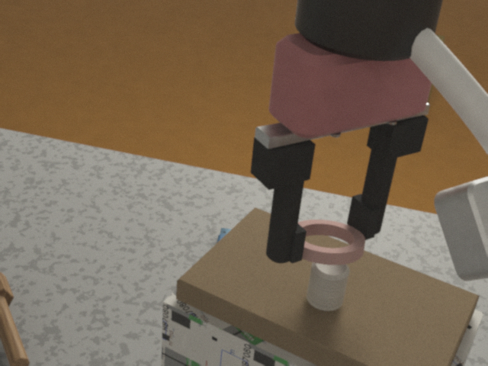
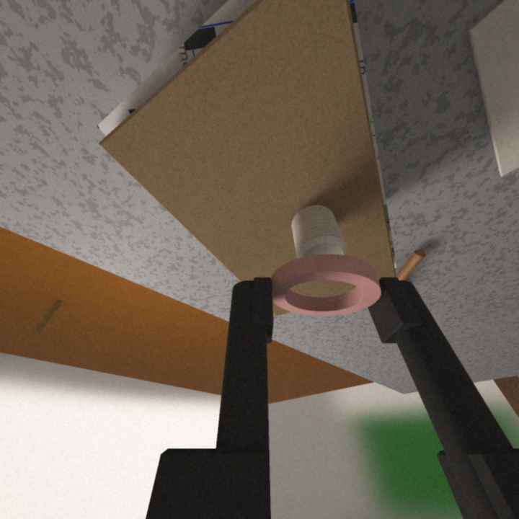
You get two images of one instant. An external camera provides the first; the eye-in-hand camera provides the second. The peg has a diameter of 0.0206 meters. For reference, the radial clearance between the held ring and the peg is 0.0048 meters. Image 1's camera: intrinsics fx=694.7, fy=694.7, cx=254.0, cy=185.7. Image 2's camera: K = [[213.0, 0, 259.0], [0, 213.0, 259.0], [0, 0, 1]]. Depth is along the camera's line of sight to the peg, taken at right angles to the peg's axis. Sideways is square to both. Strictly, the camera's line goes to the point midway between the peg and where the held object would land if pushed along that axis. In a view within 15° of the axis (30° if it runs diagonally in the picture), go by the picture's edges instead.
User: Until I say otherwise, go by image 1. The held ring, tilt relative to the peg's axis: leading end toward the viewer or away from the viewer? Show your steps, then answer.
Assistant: If it were straight, the held ring would be seen about 54° from end-on
It's seen about 64° from end-on
Its back end leans 64 - 54 = 10° away from the viewer, so its leading end points toward the viewer
So: Toward
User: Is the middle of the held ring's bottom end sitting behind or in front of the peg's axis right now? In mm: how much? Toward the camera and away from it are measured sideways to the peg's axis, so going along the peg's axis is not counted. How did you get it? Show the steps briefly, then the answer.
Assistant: Image 1: leading end at (325, 247), peg at (331, 265)
Image 2: leading end at (321, 282), peg at (322, 258)
Let g be the gap along the axis, d the offset away from image 1's camera, and s the offset to the right in image 1
s ≈ -5.1 mm
In image 1 it looks 8.8 mm out along the axis: 0.79 g + 0.61 d + 0.01 s = 8.8
In image 2 it looks -3.3 mm across the axis (right is positive): -0.91 d - 0.42 s = -3.3
Solving: g = 6.6 mm, d = 6.0 mm
So: Behind, 6.0 mm
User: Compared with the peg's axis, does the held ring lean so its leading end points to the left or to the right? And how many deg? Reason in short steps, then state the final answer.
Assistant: Leading end at (325, 247)
10 mm back along its center line: (327, 230)
If it were straight, that would be at (327, 232)
The difference has a component of 1.1 px to the left
At about 1.88 px/mm, that's 1.1 / 1.88 = 0.6 mm
Its back end leans asin(0.6 / 10) = 3° that way, so its leading end points to the right
So: Right, 3 degrees
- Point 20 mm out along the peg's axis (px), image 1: (337, 235)
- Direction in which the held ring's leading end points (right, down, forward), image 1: [-0.08, 0.93, 0.36]
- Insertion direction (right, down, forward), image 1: [-0.09, 0.84, 0.54]
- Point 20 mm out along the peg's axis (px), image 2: (334, 299)
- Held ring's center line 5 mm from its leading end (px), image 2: (321, 293)
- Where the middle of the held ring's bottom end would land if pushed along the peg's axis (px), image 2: (318, 270)
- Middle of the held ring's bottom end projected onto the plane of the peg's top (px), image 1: (323, 256)
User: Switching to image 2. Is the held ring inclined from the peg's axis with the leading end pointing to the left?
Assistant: No
